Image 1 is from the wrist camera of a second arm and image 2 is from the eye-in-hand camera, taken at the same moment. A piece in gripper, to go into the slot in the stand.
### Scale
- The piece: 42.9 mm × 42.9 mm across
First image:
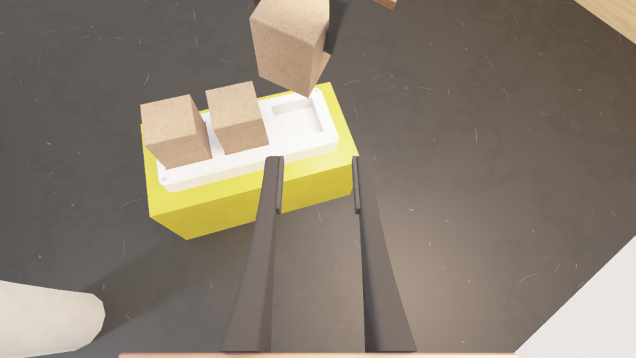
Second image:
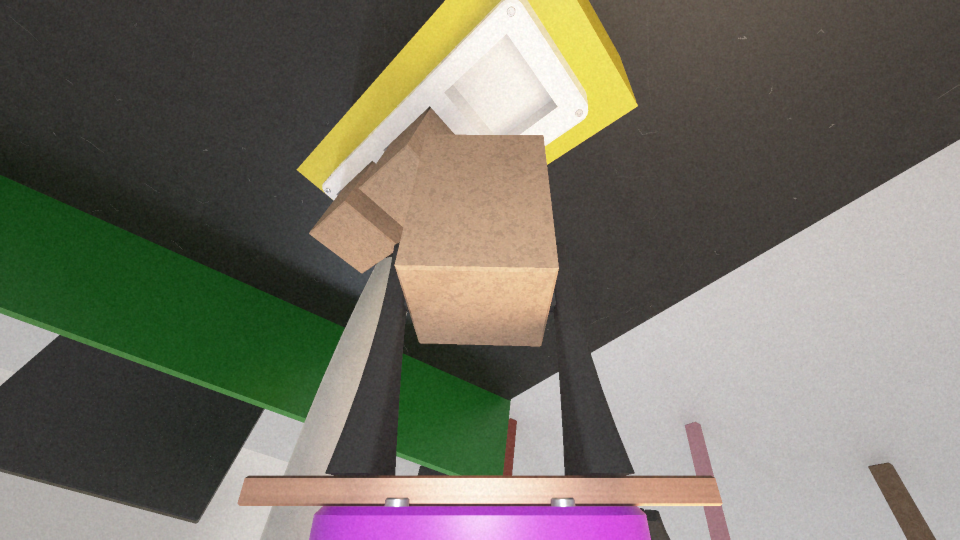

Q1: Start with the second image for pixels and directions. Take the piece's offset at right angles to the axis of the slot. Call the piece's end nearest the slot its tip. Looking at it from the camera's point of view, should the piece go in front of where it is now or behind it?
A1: front

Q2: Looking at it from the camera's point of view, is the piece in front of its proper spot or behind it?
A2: behind

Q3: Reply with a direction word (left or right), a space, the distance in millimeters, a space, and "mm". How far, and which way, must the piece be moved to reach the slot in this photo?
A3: left 4 mm

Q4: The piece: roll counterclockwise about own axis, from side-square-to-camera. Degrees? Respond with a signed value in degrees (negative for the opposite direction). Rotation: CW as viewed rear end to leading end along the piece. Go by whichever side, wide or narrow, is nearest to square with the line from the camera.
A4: 3

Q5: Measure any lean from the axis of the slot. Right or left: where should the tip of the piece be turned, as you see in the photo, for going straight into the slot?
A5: right

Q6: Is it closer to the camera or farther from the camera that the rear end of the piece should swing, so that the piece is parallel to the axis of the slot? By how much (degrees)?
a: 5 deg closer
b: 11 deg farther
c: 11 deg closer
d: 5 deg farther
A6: a
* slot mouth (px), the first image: x=297, y=118
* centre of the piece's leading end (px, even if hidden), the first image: x=295, y=66
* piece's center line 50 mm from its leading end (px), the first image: x=296, y=21
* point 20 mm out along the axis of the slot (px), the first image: x=296, y=106
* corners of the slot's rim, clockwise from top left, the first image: x=270, y=106, x=311, y=96, x=323, y=131, x=281, y=141
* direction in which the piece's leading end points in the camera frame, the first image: [-0.08, 0.25, 0.96]
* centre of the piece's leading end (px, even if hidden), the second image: x=484, y=181
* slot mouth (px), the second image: x=500, y=99
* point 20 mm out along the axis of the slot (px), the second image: x=495, y=114
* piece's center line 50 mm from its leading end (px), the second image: x=479, y=278
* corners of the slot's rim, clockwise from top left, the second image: x=444, y=92, x=506, y=33, x=557, y=106, x=495, y=152
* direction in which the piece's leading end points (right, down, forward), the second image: [0.04, -0.78, 0.62]
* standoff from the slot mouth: 79 mm
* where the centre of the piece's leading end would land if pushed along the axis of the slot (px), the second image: x=505, y=106
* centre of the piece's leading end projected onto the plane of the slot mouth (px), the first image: x=298, y=122

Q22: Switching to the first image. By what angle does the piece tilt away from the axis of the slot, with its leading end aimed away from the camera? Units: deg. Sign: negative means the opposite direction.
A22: 9
